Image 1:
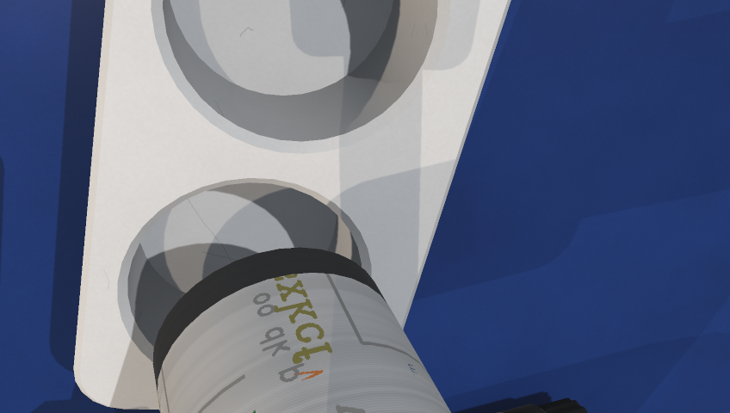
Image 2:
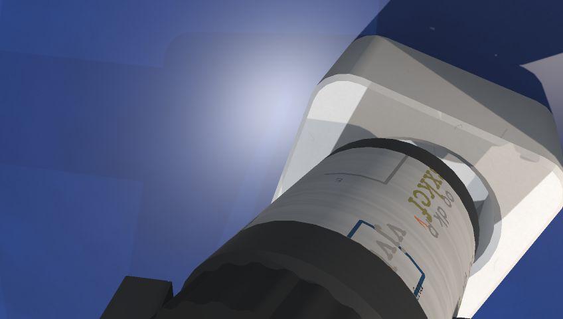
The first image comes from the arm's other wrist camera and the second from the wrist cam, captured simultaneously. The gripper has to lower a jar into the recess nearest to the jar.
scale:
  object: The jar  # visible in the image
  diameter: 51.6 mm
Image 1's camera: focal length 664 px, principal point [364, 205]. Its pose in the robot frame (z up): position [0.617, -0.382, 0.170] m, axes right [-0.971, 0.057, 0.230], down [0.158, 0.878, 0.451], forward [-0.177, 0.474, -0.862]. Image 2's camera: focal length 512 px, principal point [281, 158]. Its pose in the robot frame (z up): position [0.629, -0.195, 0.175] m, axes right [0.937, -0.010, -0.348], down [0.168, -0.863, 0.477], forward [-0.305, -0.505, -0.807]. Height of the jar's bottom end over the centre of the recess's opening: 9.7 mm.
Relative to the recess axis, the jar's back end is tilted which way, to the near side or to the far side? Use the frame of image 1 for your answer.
far side
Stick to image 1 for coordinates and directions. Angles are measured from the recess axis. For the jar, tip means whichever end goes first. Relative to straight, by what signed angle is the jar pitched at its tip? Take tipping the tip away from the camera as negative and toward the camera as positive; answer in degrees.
+7.7°
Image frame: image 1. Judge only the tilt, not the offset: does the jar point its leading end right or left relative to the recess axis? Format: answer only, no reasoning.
left
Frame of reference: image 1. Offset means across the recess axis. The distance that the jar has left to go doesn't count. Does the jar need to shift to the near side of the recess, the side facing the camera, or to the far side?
near
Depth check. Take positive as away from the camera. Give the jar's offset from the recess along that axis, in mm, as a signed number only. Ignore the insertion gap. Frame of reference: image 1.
+6
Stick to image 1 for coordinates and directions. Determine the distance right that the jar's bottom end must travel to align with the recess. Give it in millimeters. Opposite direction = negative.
-3
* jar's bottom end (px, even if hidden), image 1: [272, 335]
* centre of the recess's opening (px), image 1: [250, 292]
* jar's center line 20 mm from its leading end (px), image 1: [297, 404]
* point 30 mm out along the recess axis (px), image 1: [263, 380]
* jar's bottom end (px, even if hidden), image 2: [387, 219]
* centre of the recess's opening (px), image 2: [402, 218]
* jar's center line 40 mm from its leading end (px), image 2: [338, 293]
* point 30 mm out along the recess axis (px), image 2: [384, 283]
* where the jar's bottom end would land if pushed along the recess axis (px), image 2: [393, 201]
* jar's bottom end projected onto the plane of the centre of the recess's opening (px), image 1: [267, 310]
